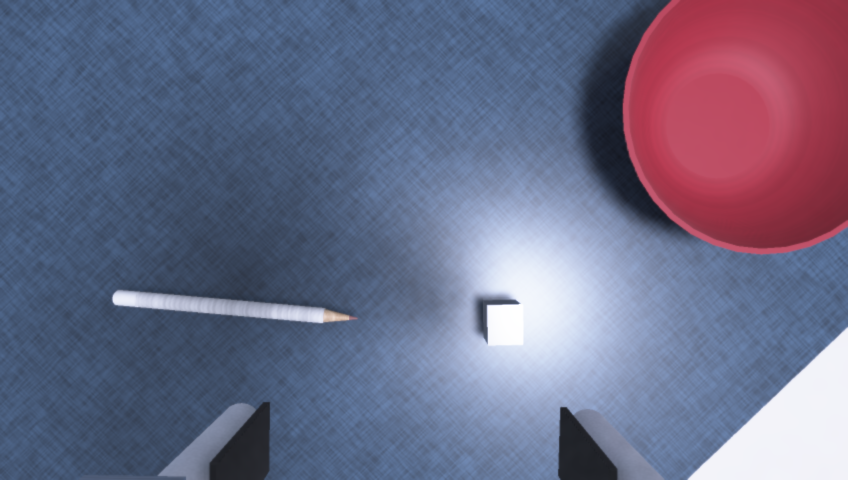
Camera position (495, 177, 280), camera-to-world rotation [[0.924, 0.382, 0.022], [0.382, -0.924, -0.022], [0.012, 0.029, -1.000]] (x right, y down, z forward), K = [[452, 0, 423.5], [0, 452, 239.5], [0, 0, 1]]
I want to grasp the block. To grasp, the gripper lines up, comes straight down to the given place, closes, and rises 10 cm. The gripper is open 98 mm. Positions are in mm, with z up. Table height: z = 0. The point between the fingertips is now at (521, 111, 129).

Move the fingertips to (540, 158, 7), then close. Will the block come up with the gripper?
No.

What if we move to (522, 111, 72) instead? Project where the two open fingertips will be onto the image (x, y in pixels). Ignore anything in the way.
(312, 380) and (523, 384)

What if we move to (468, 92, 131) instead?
(97, 429) and (392, 434)

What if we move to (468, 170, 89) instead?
(236, 215) and (469, 220)

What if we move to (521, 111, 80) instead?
(306, 385) and (524, 389)
